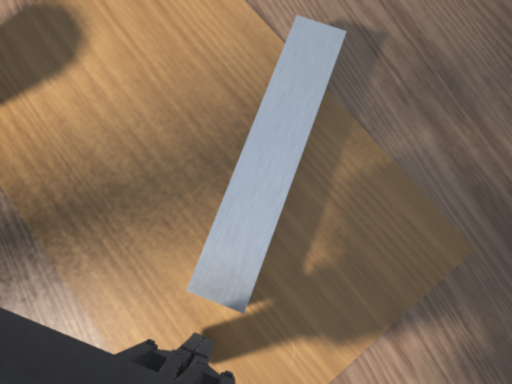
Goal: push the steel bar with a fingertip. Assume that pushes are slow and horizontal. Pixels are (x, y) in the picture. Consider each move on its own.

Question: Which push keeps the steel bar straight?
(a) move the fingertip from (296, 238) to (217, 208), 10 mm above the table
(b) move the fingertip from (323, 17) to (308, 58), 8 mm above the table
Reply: (b)

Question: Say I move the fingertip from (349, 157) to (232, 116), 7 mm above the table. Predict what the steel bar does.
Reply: It slides, and turns counterclockwise by about 35° (seen from above).

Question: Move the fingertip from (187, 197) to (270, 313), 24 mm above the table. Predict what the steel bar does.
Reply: It slides, and turns counterclockwise by about 25° (seen from above).

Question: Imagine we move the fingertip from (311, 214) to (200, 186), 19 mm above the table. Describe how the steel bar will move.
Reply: It slides, and turns clockwise by about 35° (seen from above).

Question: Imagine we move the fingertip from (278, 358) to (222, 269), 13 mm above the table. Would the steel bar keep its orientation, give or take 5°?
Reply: No

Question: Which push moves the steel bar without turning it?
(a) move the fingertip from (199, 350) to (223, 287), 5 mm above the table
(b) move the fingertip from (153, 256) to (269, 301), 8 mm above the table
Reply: (a)
